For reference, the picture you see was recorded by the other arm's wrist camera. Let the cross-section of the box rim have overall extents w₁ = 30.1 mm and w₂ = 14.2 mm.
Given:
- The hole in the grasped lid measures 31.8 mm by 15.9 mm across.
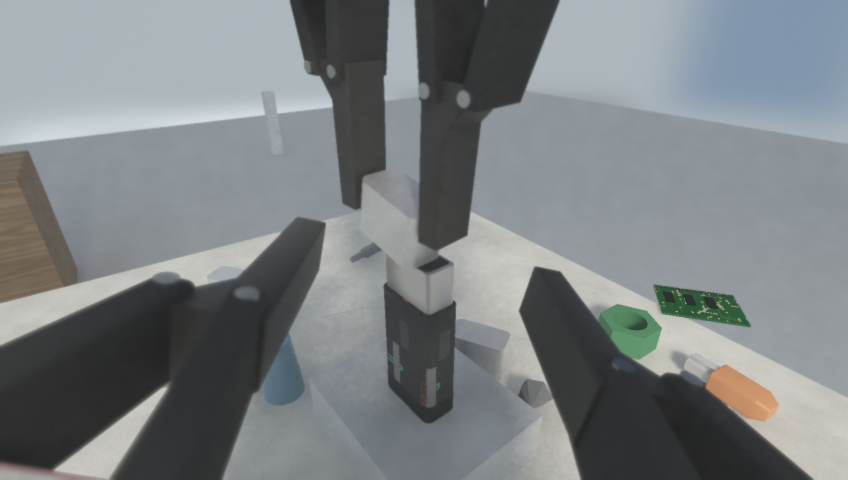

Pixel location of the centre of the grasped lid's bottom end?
(398, 241)
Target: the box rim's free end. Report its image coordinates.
(418, 255)
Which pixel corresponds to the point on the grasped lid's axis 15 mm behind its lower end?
(401, 210)
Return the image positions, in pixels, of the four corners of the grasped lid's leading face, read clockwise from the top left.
(355, 226), (391, 214), (442, 256), (406, 273)
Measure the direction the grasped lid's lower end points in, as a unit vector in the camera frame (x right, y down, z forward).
[-0.13, 0.79, 0.60]
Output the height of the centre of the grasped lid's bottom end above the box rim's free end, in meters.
0.0040
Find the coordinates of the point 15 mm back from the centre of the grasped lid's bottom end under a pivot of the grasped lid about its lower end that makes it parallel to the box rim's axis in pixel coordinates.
(397, 207)
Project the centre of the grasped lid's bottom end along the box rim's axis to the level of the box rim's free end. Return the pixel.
(398, 249)
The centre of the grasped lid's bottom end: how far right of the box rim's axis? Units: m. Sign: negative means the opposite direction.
-0.0081
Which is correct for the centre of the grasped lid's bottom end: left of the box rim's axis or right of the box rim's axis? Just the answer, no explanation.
left
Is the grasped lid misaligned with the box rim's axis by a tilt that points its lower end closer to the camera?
no
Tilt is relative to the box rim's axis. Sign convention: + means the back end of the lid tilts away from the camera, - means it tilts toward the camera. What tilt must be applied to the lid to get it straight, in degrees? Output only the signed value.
+10
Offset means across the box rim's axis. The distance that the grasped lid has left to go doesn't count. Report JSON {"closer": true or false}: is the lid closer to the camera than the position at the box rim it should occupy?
{"closer": false}
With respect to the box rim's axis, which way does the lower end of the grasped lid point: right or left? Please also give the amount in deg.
7° left
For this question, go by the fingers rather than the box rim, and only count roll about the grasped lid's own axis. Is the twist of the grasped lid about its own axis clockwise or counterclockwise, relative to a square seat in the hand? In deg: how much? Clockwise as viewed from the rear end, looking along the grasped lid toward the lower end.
4° clockwise
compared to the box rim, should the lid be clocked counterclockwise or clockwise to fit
clockwise
